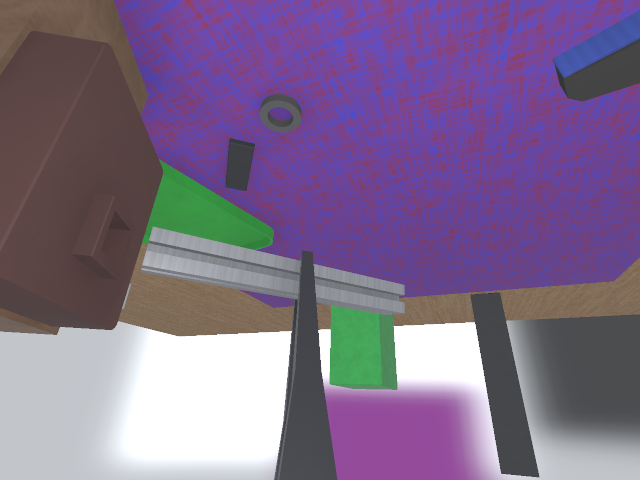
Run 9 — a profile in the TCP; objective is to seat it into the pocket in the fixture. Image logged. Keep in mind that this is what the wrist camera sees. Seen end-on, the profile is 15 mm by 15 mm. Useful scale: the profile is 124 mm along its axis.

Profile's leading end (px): (146, 250)
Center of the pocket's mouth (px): (116, 239)
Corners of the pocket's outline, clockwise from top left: (115, 210), (130, 230), (118, 267), (100, 250)
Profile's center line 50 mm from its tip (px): (268, 274)
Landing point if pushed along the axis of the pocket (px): (119, 247)
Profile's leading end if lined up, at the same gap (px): (144, 242)
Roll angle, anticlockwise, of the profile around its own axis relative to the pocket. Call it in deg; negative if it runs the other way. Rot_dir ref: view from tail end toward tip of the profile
8
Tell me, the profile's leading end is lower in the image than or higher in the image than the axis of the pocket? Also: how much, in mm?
Lower, 3 mm
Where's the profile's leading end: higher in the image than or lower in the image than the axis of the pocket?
Lower
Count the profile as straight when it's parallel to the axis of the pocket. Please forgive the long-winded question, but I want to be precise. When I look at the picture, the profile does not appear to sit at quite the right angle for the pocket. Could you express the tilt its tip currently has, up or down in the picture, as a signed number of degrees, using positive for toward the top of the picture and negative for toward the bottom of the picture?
+7°
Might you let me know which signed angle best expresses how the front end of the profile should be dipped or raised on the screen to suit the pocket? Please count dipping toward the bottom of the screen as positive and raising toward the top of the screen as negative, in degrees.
+7°
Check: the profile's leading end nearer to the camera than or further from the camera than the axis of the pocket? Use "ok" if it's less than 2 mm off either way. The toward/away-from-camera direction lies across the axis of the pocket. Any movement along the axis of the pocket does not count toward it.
Further
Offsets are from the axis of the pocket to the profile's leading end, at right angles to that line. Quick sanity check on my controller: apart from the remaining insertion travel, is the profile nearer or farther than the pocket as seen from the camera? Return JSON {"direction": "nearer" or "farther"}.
{"direction": "farther"}
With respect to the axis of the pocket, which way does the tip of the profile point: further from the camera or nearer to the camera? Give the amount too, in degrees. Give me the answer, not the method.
Nearer, 19°
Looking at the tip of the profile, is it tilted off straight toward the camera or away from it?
Toward
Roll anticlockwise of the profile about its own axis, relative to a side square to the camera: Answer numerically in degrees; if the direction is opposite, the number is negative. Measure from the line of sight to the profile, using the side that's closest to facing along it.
-13
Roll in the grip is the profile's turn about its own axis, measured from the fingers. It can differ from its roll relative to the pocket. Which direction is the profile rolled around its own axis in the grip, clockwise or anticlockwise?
Anticlockwise
